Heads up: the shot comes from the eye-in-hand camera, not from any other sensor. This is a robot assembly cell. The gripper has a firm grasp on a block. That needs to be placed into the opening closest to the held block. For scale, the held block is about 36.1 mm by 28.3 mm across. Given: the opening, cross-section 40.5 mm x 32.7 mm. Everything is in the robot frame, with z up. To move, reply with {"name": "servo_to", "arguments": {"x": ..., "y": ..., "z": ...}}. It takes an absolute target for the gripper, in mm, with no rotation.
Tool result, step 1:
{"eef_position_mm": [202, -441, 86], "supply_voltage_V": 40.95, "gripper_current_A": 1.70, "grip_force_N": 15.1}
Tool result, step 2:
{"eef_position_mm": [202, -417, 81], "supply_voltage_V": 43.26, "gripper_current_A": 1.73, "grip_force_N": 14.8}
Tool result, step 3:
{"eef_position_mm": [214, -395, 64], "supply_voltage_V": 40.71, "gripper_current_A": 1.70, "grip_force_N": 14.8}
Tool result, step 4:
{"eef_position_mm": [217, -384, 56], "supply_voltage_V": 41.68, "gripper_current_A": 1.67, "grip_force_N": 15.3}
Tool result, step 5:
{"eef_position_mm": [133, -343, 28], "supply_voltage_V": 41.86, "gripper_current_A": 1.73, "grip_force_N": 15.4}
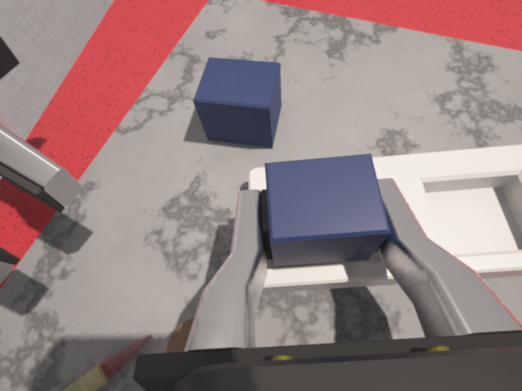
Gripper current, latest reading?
1.73 A
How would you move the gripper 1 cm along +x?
{"name": "servo_to", "arguments": {"x": 143, "y": -343, "z": 28}}
